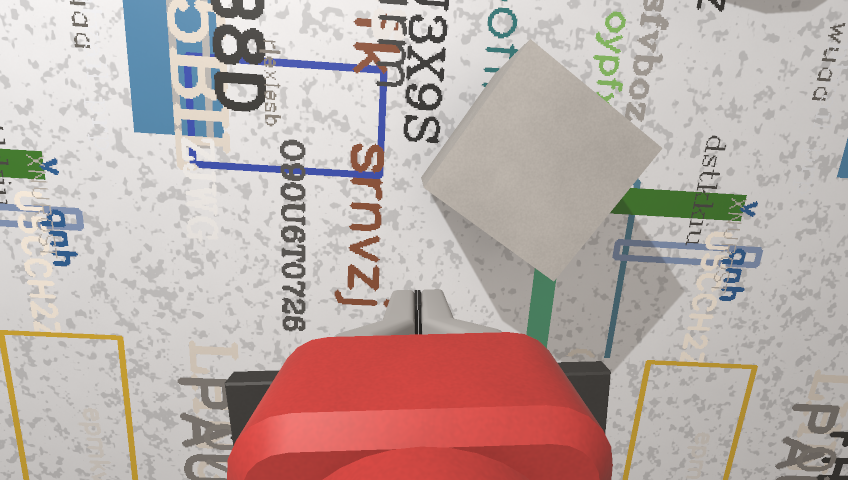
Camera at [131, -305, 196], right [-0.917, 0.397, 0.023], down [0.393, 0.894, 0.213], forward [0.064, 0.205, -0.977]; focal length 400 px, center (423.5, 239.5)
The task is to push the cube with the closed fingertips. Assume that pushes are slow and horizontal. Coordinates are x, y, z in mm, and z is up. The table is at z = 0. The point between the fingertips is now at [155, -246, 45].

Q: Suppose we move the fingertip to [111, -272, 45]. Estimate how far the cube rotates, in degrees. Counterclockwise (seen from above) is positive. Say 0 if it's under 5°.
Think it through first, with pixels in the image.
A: The push goes from [418, 316] to [496, 212].
In the image, it goes mostly up.
The center of mass is at [520, 165]. Projected to the push's height, it's at [531, 166].
The push's line passes through the center of mass.
Pushing up, through the center of mass, slides it with almost no turn.
Answer: 0

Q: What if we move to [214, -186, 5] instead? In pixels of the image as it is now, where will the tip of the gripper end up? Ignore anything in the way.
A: [361, 423]
